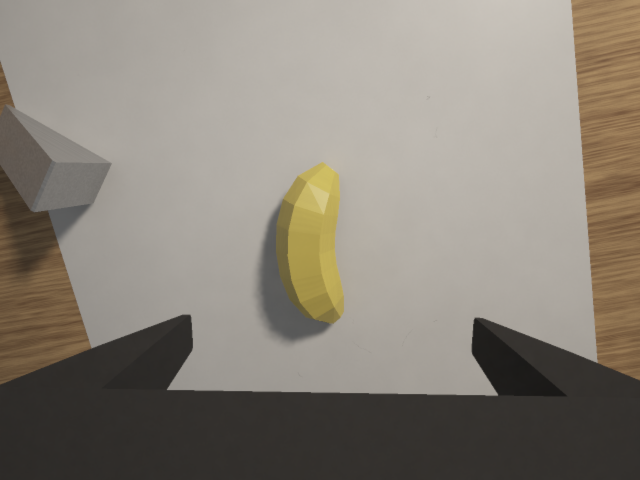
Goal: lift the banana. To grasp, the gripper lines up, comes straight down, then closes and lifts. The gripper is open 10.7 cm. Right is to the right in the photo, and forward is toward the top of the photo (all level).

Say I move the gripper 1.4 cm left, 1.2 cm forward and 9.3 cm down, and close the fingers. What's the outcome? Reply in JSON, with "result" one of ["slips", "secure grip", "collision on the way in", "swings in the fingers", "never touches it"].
{"result": "secure grip"}

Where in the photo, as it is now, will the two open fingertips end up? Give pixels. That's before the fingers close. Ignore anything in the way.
(221, 250) and (396, 251)

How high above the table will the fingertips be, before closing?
0.6 cm
